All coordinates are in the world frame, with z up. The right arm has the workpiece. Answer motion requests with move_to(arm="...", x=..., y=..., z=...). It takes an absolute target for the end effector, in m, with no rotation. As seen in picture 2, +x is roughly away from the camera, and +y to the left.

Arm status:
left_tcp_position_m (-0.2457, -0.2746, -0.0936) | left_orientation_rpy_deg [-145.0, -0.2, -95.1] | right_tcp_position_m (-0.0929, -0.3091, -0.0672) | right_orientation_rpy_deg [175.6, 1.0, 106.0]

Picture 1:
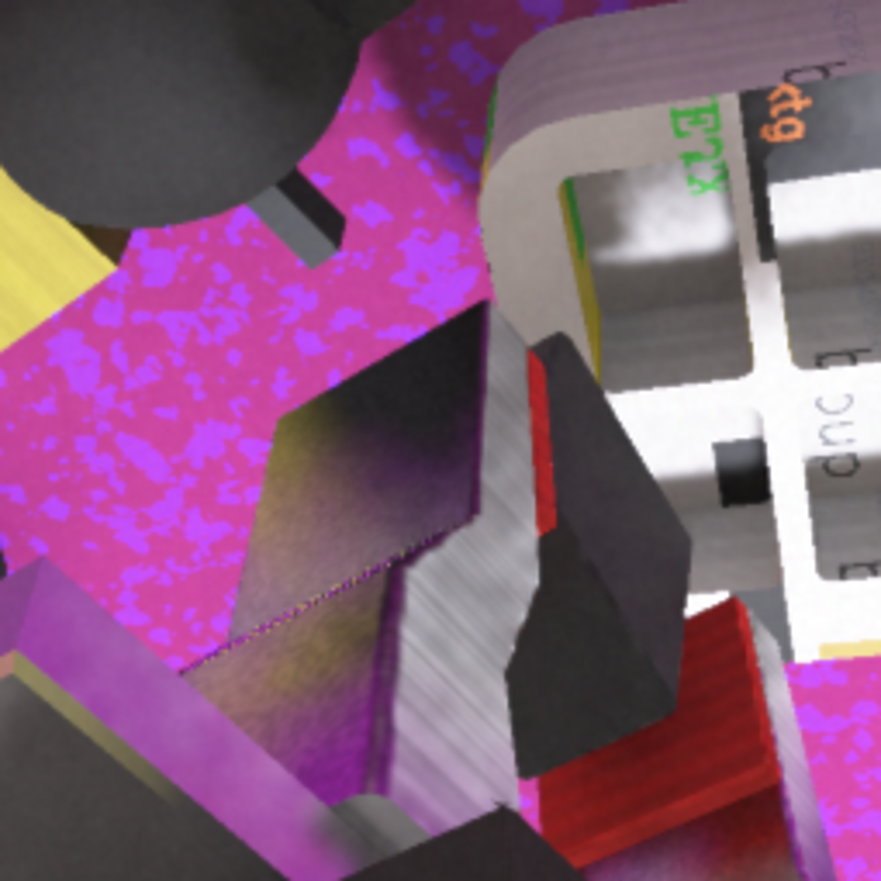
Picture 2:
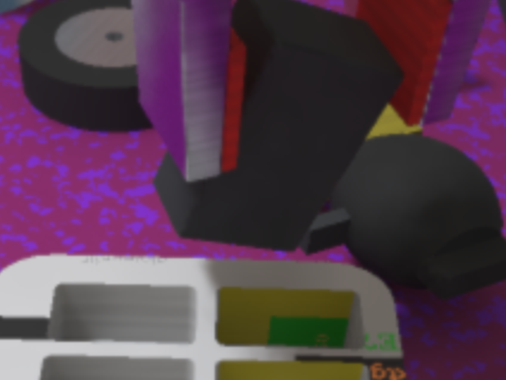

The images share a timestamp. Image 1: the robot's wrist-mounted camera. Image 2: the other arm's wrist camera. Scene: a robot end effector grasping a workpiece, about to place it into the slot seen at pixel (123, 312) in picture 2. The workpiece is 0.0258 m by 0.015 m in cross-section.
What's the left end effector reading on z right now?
-0.0936

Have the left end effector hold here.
move_to(arm="left", x=-0.2457, y=-0.2746, z=-0.0936)

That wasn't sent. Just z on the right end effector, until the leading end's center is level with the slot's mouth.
move_to(arm="right", x=-0.0929, y=-0.3091, z=-0.0798)
